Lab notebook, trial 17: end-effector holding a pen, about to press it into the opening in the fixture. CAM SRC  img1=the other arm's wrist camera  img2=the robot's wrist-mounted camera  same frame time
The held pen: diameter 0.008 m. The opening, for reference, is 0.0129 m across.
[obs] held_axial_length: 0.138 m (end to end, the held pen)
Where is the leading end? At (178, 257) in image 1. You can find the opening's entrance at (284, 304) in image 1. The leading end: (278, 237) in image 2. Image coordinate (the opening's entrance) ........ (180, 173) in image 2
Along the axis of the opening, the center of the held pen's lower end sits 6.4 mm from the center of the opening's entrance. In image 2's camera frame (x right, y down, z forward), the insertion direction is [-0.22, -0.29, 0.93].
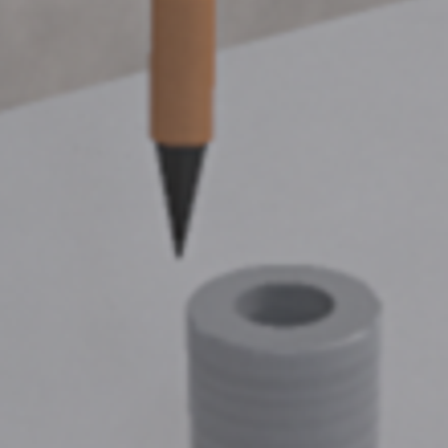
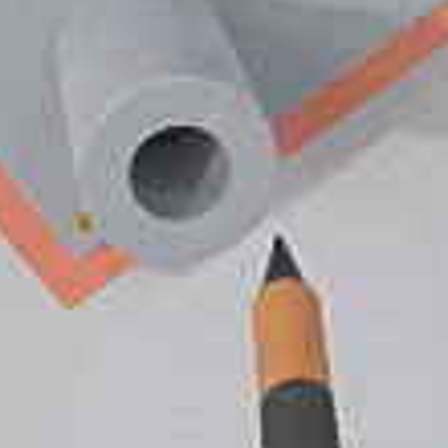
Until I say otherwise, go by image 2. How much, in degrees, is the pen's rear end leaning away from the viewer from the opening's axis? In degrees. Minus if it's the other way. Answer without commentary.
4.6
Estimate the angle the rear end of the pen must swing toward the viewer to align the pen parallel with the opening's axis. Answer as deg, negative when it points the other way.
4.6
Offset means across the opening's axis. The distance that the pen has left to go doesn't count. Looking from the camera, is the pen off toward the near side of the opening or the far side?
Far side
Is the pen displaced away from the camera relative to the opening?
Yes
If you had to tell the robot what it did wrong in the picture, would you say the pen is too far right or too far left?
I'd say it's too far right.
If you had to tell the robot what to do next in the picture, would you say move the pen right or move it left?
I'd say move it left.
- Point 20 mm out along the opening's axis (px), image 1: (283, 155)
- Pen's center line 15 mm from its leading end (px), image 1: (181, 139)
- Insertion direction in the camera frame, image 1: [0.04, 0.92, 0.39]
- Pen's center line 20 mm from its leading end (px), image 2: (288, 332)
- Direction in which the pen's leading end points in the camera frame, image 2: [-0.11, -0.40, 0.91]
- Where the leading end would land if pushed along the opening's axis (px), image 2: (269, 216)
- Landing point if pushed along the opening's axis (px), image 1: (180, 303)
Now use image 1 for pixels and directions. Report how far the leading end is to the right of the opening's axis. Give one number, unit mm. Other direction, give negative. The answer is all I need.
-13.1
